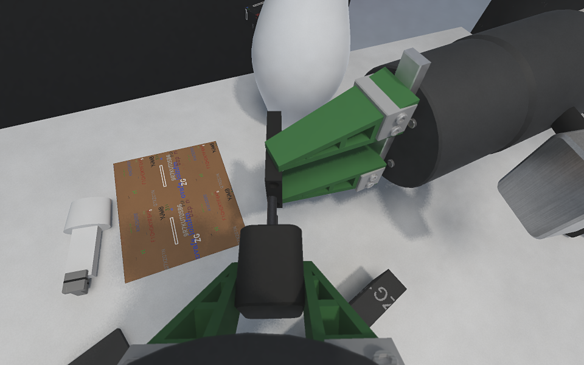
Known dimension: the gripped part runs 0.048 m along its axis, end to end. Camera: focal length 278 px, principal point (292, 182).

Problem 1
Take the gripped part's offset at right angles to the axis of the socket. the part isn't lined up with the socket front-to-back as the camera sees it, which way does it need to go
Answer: forward, toward the camera
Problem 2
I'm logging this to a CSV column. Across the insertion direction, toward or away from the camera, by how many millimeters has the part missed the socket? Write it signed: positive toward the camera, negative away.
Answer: -3.8
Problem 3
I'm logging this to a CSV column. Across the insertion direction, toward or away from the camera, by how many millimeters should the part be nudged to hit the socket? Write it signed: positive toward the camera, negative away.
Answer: 3.8
